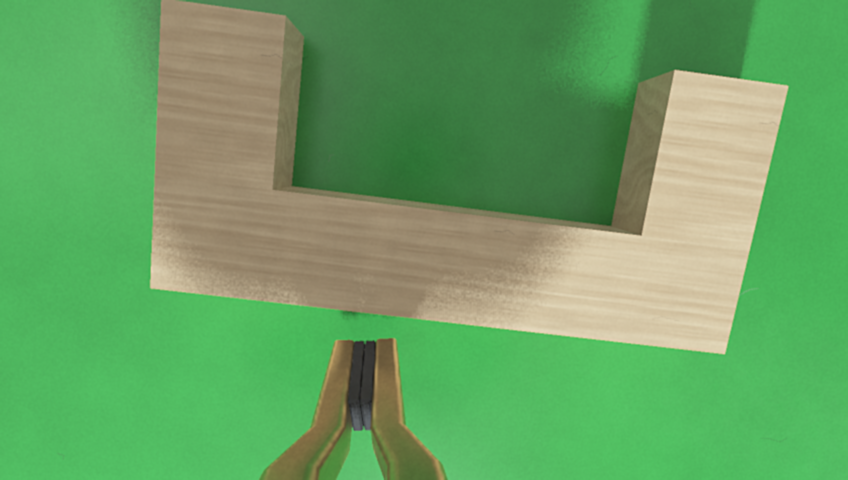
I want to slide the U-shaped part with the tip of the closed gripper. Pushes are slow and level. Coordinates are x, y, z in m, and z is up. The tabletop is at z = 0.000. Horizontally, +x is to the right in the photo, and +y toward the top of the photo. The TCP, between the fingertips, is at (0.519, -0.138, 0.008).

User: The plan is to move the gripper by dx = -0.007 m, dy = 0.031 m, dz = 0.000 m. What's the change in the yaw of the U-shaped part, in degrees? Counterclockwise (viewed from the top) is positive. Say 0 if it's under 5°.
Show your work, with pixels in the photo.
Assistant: The push goes from (366, 354) to (331, 219).
In the photo, it goes mostly up.
The center of mass is at (455, 217).
The push's line passes left of the center of mass.
Pushing up, left of the center of mass, turns it clockwise.
Answer: -18
